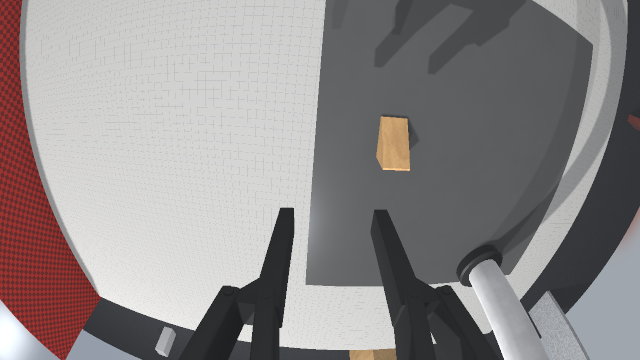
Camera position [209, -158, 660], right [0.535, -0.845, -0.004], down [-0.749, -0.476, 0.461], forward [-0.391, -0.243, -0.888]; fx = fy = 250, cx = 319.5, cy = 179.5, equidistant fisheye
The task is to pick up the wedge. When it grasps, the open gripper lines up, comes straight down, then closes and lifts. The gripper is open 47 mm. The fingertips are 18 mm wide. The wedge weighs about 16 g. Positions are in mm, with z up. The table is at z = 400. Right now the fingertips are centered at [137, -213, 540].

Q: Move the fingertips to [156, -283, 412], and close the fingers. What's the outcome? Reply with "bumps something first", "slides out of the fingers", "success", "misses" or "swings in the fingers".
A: success

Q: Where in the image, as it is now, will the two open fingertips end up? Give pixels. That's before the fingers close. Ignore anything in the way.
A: [370, 165] and [409, 167]

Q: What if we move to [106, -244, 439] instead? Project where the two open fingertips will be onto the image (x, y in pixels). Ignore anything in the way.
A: [315, 195] and [360, 196]

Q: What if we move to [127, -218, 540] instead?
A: [294, 234] and [369, 235]
